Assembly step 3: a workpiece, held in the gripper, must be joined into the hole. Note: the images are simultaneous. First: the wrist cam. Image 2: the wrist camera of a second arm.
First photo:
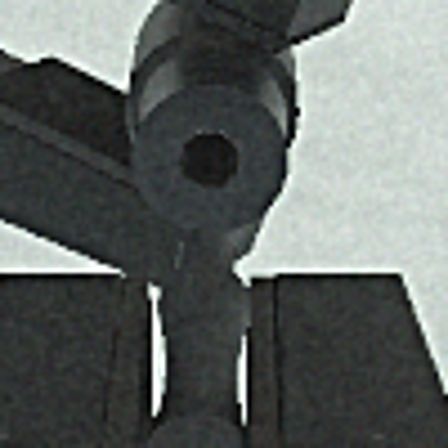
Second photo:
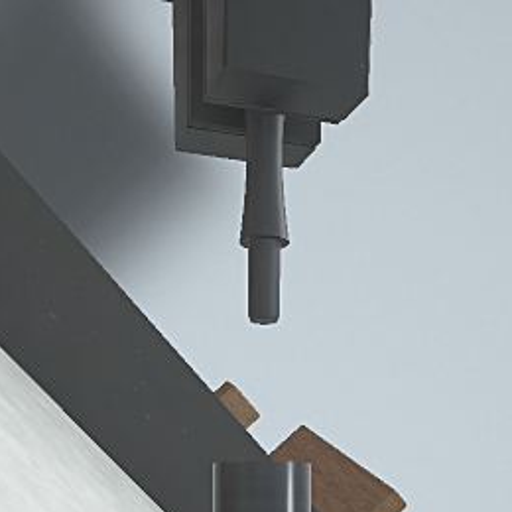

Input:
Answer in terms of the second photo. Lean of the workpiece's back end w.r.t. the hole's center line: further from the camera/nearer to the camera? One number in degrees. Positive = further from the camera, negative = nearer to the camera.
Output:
0.0
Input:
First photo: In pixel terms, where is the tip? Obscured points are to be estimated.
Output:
(206, 249)
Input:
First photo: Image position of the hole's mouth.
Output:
(210, 160)
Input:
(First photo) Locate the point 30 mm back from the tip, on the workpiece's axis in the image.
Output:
(201, 394)
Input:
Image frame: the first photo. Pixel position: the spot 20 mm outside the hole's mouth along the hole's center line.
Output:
(207, 231)
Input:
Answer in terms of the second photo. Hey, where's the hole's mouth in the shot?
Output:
(262, 464)
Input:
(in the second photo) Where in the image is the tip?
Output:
(264, 321)
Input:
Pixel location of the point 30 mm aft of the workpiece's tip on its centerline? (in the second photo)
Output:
(264, 140)
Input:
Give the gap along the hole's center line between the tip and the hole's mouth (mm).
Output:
23.8 mm
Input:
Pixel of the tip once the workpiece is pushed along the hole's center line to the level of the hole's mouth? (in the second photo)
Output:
(263, 464)
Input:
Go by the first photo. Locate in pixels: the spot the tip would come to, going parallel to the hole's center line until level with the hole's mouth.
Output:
(210, 162)
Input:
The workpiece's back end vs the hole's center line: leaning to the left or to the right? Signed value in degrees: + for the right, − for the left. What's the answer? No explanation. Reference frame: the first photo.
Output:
0.0
